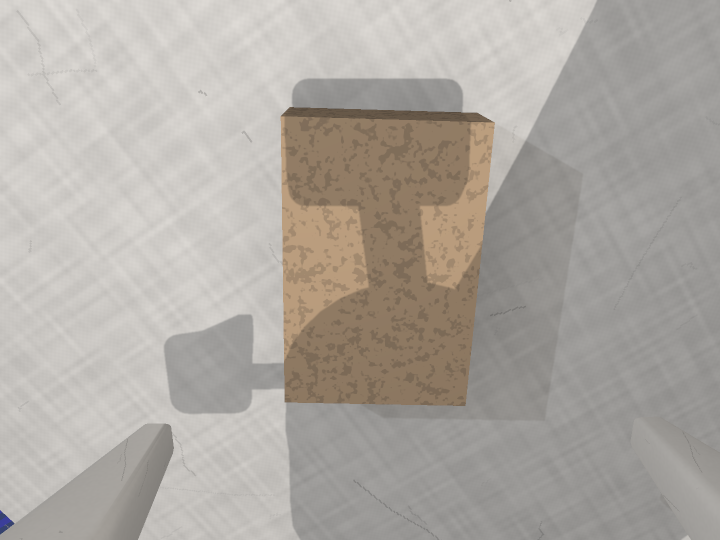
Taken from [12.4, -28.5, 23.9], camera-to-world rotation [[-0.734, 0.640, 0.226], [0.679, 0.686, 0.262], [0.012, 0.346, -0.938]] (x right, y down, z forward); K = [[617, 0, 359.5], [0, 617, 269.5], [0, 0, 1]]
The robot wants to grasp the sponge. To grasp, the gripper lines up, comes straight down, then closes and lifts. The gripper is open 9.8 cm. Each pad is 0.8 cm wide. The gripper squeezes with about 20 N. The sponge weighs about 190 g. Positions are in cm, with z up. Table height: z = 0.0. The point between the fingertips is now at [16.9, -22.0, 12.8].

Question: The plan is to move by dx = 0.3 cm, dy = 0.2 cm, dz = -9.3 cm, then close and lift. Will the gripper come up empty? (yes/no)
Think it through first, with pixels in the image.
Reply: Open fingertips: [242, 290] and [517, 286]
Their height above the table: 3.5 cm
Way in: clear.
Between the pads: nothing. They close 0.4 cm short of it.
Answer: yes

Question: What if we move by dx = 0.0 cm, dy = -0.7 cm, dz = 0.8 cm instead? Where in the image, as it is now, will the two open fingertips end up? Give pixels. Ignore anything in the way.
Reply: [133, 438] and [628, 432]
